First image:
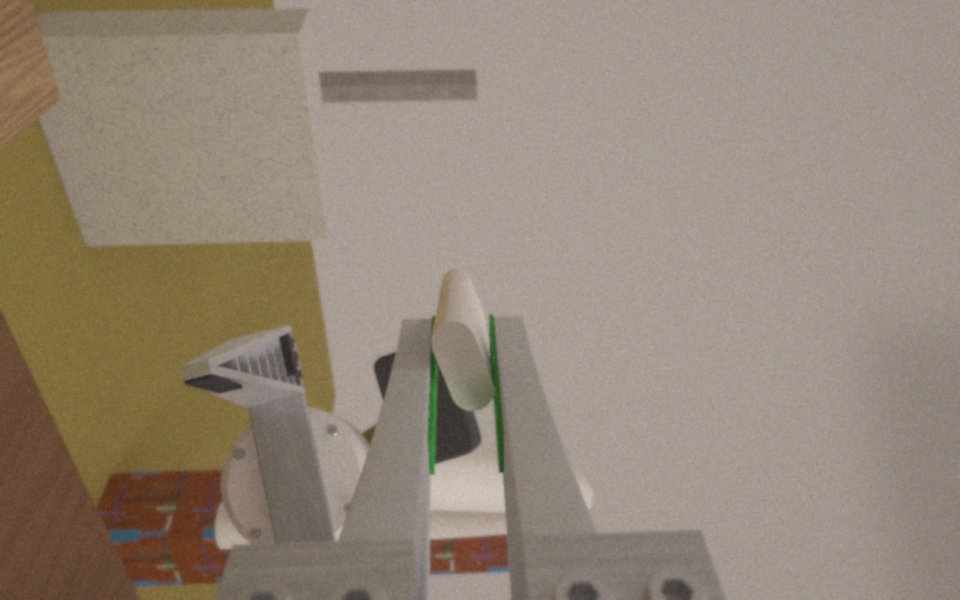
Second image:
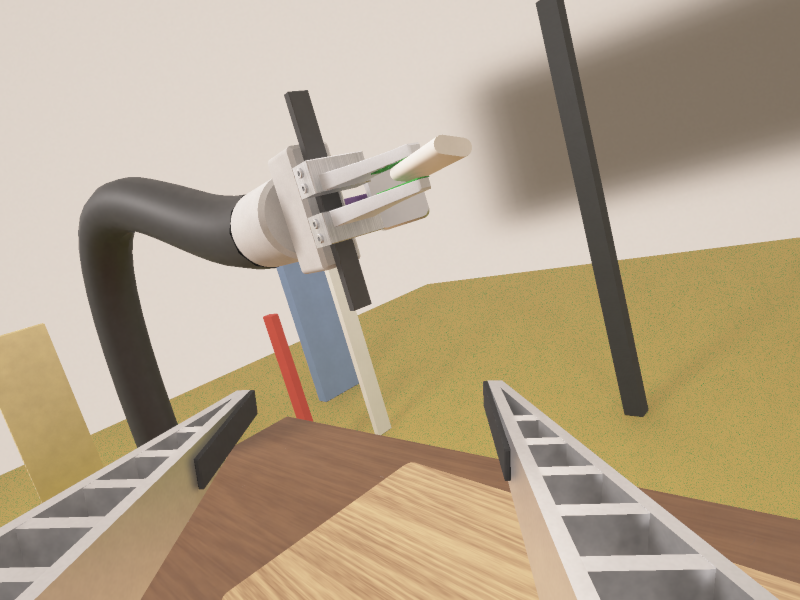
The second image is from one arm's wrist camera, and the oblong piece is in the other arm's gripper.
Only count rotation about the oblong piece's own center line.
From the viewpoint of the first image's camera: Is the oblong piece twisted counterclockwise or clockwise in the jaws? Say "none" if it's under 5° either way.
Counterclockwise
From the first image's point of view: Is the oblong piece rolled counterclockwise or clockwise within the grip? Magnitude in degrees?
20° counterclockwise
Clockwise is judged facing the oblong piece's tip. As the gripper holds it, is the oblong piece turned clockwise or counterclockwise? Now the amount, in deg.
20° clockwise
